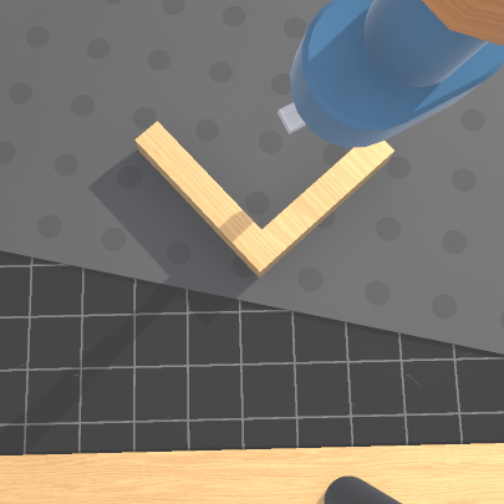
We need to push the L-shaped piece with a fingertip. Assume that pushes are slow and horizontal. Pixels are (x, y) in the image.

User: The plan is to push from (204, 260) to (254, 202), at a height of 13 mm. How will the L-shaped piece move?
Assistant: It slides along with almost no turn.
